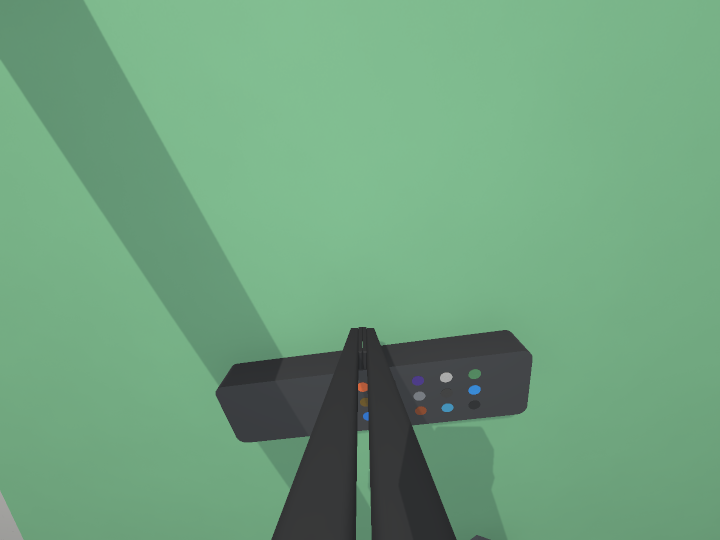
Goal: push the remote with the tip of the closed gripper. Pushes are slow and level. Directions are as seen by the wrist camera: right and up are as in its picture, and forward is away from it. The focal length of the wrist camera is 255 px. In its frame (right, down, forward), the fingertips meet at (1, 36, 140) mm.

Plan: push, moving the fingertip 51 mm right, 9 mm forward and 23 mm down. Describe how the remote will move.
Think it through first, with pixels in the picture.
The push goes from (362, 334) to (449, 369).
In the picture, it goes mostly right.
The center of mass is at (371, 388). Projected to the push's height, it's at (372, 394).
The push's line passes above the center of mass.
Pushing right, above the center of mass, turns it clockwise.
Answer: It slides, and turns clockwise by about 10° (seen from above).

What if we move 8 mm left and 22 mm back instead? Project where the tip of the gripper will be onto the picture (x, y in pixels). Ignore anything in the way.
(346, 346)

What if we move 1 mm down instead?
(362, 337)
